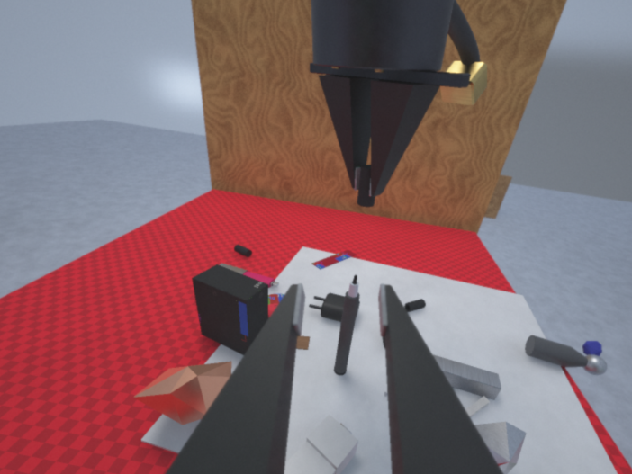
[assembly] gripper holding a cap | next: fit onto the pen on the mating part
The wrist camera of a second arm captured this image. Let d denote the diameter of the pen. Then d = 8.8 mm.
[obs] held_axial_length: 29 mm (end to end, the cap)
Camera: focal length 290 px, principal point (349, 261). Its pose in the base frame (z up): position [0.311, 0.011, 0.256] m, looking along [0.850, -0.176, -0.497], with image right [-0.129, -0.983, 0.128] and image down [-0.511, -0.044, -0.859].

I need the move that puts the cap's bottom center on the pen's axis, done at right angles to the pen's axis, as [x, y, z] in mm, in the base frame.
[-6.3, -0.2, 0.0]

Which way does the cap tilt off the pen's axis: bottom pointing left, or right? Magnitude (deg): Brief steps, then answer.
Bottom at (365, 204)
20 mm back along its center line: (368, 178)
If it were straight, that would be at (369, 178)
The difference has a component of 0.9 px left
At about 1.35 px/mm, that's 0.9 / 1.35 = 0.7 mm
Its upper end leans asin(0.7 / 20) = 2° that way, so its bottom points right
=> Right, 2°

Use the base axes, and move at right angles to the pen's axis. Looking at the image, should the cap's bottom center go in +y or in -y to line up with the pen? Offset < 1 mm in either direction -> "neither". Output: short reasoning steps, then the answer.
Move right ≈ 1.6 mm, along [-0.23, -0.97, 0.00]
Move away from the camera ≈ -6.1 mm, along [0.97, -0.23, 0.00]
y: 1.6 × -0.97 + -6.1 × -0.23 = -0.1 mm
=> neither

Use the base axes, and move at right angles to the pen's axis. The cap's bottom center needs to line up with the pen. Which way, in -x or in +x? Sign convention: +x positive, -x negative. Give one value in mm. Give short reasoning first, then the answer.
Move right ≈ 1.6 mm, along [-0.23, -0.97, 0.00]
Move away from the camera ≈ -6.1 mm, along [0.97, -0.23, 0.00]
x: 1.6 × -0.23 + -6.1 × 0.97 = -6.3 mm
=> -6.3

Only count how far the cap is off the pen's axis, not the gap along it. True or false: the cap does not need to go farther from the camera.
True

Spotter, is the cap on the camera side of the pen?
No

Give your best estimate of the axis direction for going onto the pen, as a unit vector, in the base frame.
[0.00, 0.00, -1.00]
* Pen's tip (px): (355, 275)
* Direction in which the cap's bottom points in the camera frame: [-0.09, 0.85, 0.51]
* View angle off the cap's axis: 71°
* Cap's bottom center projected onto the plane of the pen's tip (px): (354, 271)
